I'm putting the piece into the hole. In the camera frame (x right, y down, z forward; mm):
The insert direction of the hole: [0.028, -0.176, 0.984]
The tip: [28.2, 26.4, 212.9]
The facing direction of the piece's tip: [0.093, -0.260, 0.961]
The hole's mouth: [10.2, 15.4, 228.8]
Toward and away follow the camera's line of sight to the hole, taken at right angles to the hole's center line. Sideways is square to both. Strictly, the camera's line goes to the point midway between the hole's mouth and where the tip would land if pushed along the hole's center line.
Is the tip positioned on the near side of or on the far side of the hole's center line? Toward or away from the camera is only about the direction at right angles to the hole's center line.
far side
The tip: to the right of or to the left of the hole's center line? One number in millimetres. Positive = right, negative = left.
16
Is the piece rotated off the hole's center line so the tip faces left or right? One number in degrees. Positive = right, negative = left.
5
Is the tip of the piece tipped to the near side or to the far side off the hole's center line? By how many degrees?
near side, 4 degrees
